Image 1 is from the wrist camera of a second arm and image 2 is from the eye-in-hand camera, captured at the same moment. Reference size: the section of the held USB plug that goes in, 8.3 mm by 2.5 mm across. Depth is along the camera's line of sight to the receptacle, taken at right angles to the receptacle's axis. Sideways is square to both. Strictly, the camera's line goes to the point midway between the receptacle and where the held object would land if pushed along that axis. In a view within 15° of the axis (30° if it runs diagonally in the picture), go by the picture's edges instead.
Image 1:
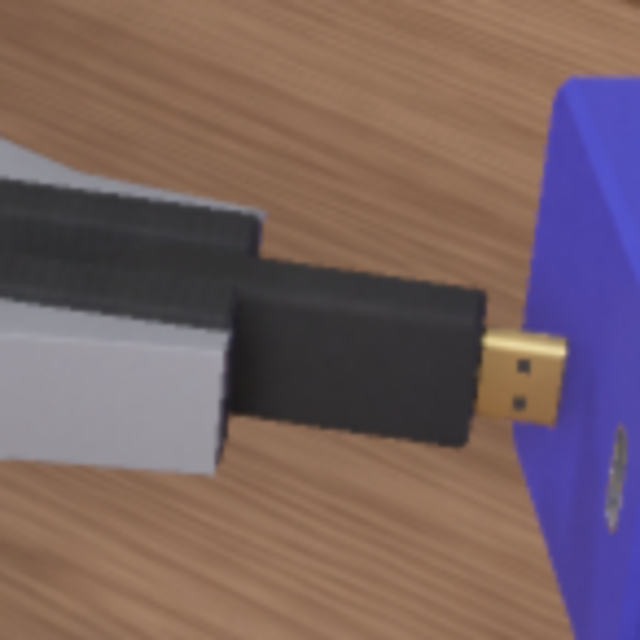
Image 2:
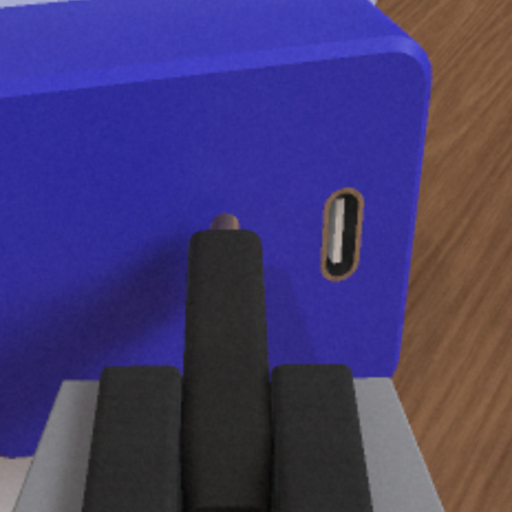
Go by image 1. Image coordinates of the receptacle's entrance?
(617, 478)
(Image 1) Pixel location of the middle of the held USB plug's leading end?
(563, 382)
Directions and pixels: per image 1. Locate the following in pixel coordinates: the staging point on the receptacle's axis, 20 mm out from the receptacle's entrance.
(366, 479)
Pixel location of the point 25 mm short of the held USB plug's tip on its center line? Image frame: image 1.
(259, 338)
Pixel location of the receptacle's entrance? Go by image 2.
(341, 235)
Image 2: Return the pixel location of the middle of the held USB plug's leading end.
(225, 254)
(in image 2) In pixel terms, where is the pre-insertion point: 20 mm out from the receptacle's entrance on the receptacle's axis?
(426, 353)
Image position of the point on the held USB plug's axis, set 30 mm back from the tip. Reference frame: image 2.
(226, 473)
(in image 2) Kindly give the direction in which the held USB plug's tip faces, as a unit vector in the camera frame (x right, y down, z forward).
[0.01, -0.66, 0.75]
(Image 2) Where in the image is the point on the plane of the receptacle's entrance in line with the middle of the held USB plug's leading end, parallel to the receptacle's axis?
(218, 242)
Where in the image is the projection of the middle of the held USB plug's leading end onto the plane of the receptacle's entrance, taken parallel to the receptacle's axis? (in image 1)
(589, 382)
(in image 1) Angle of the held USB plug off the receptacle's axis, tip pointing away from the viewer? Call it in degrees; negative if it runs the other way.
-13
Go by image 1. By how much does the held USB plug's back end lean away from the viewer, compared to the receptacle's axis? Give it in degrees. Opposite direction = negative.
13
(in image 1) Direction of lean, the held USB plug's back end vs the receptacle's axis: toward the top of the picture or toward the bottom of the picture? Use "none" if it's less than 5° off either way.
up
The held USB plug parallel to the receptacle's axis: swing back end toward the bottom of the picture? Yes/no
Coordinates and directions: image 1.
yes
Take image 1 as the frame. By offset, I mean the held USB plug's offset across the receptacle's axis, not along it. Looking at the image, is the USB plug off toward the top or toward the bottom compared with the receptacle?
It's off toward the top of the image.
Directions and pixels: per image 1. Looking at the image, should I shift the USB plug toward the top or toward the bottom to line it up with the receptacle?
Shift it toward the bottom of the image.
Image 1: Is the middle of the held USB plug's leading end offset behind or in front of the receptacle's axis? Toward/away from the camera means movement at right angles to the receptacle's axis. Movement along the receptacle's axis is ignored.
behind
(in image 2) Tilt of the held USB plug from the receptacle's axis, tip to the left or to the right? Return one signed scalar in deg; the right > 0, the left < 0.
13
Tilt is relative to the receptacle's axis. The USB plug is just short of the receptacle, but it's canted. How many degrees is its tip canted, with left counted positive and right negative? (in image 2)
-13°
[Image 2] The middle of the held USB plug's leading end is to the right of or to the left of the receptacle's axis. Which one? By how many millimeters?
left, 9.8 mm
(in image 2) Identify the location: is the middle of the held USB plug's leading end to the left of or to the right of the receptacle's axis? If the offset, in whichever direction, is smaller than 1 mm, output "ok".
left
